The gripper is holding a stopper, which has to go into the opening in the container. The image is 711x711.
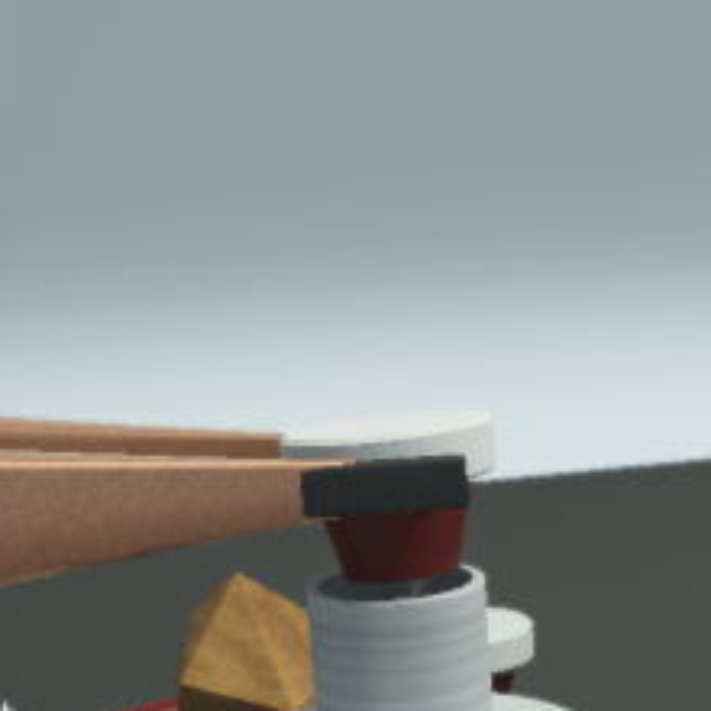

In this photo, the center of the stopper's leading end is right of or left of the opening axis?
Right

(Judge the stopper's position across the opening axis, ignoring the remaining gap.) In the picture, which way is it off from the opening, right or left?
right

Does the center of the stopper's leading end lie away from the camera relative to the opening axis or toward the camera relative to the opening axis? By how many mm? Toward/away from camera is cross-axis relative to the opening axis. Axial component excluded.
Can't tell exactly from this view: somewhere between 2 mm toward and 9 mm away. I'd look again from closer, or from another side.

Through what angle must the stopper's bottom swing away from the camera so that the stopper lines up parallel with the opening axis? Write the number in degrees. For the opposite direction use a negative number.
4

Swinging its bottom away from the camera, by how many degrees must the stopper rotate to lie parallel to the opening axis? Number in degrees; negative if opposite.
4

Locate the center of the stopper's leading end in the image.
(402, 572)

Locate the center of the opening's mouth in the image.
(395, 581)

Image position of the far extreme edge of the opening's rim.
(394, 563)

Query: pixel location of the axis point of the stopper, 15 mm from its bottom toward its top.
(393, 495)

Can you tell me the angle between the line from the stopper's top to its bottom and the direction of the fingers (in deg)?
87°

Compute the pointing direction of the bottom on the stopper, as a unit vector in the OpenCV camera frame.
[0.10, 0.98, 0.16]

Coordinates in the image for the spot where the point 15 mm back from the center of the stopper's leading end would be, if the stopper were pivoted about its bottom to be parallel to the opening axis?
(397, 496)

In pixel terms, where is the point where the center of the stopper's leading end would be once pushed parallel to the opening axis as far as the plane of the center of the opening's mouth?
(403, 577)

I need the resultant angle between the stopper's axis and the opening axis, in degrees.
5°
